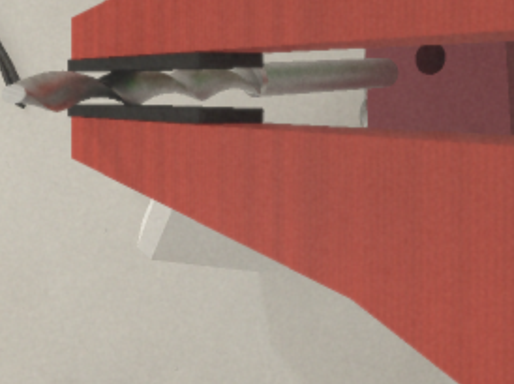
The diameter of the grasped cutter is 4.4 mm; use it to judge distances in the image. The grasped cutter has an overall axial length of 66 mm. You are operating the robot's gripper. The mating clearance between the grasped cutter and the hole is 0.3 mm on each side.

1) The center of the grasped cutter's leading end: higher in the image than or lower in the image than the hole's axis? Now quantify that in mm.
Lower, 2.9 mm
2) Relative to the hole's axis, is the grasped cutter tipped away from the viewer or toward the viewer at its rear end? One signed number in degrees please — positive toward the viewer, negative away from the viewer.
7
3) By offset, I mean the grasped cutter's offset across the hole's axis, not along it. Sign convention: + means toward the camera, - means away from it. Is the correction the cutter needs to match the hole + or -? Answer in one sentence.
The correction is +.
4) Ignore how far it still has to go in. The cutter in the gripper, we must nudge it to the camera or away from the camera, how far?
To the camera, 1.2 mm.
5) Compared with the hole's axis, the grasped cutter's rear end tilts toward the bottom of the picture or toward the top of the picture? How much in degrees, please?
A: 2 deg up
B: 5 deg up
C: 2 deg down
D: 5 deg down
D
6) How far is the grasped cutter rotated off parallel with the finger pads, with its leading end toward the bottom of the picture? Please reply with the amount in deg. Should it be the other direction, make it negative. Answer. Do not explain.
-2
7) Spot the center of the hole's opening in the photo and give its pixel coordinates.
(430, 58)
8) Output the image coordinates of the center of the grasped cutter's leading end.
(386, 72)
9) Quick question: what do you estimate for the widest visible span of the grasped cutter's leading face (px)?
24 px
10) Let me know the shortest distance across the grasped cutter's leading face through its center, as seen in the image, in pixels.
22 px
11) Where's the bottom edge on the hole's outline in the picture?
(427, 74)
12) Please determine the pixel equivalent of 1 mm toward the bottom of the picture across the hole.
6.7
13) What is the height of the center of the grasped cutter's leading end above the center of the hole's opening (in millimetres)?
7.8 mm
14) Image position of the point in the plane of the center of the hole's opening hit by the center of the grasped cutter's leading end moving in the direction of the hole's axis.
(420, 76)
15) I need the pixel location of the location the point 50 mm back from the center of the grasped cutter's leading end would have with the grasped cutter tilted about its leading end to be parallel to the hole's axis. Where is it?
(104, 41)
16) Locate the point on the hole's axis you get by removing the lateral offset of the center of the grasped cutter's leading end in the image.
(395, 53)
